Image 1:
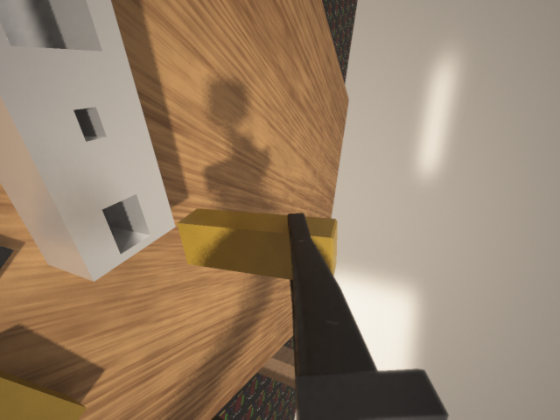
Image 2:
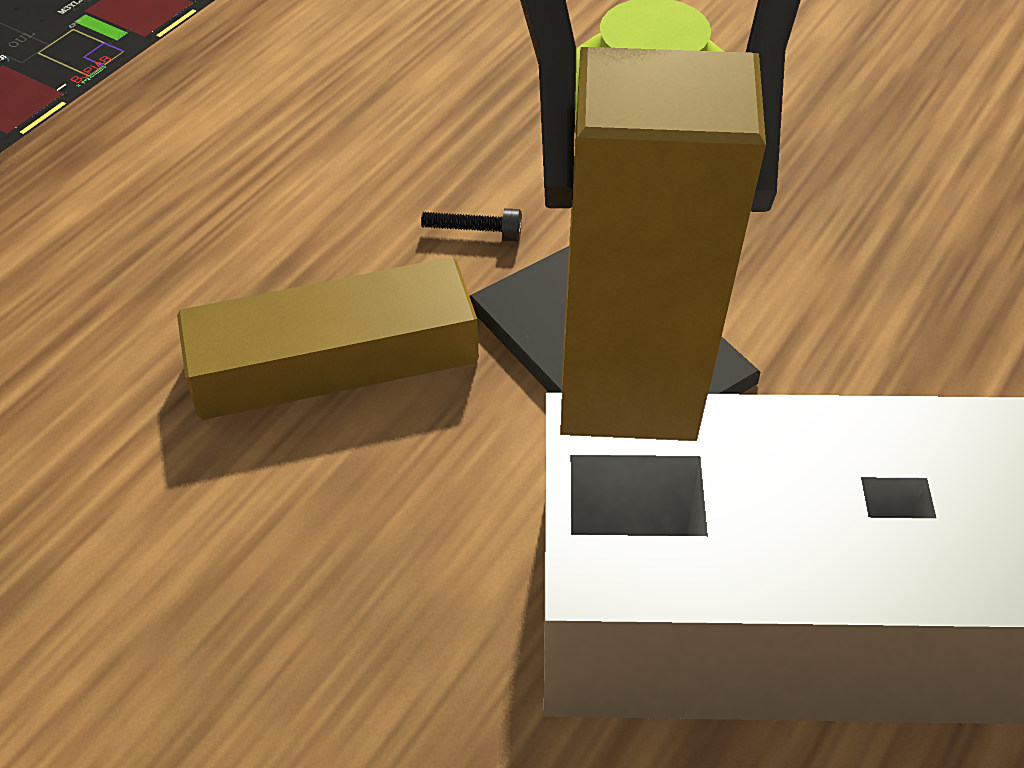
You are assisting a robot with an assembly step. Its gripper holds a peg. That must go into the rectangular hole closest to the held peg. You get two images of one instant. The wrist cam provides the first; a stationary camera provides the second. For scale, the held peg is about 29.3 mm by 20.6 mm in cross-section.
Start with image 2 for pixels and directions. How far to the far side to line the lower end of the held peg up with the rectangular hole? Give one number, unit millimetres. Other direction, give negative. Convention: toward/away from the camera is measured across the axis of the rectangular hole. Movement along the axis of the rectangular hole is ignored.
+8
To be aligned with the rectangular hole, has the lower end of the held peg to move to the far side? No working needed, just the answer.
Yes
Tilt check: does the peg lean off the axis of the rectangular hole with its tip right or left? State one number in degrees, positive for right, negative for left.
-1.5
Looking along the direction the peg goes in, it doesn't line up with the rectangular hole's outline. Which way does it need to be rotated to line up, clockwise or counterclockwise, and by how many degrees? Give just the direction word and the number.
counterclockwise 1.9
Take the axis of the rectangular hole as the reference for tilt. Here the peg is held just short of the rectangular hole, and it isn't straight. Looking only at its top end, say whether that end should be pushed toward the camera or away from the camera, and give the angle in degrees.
Away from the camera, 6.4°
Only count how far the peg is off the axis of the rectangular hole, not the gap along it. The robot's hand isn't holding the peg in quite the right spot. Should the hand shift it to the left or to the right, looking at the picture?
It should shift it to the right.
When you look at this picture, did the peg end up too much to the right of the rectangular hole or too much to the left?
left
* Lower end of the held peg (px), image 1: (190, 235)
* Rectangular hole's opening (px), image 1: (128, 223)
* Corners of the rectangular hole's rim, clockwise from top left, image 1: (101, 209), (136, 194), (150, 235), (120, 254)
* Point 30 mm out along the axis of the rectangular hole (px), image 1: (161, 230)
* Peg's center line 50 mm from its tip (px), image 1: (263, 243)
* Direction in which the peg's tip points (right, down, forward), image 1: [-0.95, -0.07, 0.30]
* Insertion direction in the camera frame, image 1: [-0.91, -0.13, 0.39]
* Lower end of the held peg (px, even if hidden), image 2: (628, 401)
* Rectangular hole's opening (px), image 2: (637, 494)
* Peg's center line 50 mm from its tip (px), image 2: (648, 254)
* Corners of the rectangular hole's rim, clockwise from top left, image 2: (570, 454), (700, 455), (708, 536), (570, 535)
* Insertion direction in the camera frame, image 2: [0.01, 0.65, 0.76]
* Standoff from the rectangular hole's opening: 46 mm
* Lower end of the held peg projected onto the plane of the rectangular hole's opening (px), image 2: (617, 519)
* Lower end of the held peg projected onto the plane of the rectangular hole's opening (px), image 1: (140, 225)
